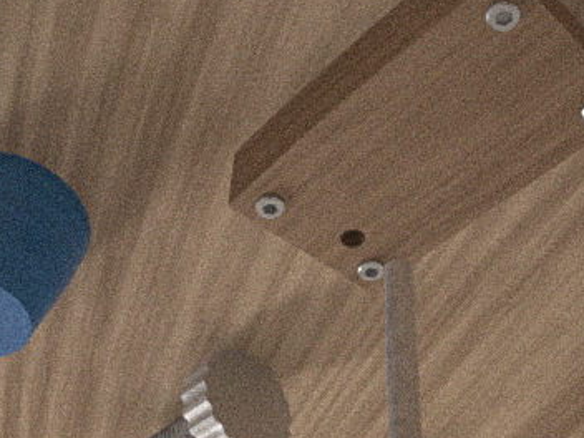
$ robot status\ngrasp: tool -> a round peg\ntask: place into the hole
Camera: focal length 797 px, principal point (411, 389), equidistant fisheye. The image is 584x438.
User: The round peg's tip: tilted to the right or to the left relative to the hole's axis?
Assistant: right
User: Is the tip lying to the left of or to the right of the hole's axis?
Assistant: right
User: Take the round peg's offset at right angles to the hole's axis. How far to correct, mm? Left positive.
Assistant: 7.3 mm
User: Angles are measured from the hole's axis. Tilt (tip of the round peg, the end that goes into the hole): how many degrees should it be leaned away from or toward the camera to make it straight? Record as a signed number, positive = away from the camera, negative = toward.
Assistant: 5°
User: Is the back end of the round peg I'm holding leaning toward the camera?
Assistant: No.
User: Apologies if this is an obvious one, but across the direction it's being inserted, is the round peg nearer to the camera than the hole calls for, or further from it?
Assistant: nearer
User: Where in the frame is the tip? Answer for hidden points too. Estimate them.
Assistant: (399, 266)
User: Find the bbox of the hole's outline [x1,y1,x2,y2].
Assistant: [340, 230, 365, 247]
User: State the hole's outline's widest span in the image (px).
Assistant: 25
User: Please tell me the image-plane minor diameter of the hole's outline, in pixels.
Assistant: 17
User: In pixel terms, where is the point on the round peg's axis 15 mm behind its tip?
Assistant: (402, 353)
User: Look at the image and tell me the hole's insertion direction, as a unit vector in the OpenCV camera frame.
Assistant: [-0.07, -0.82, 0.56]
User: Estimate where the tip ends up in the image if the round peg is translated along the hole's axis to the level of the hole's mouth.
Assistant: (388, 147)
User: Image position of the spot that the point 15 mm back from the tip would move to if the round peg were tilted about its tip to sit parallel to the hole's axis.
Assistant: (406, 348)
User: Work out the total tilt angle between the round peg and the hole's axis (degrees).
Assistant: 5
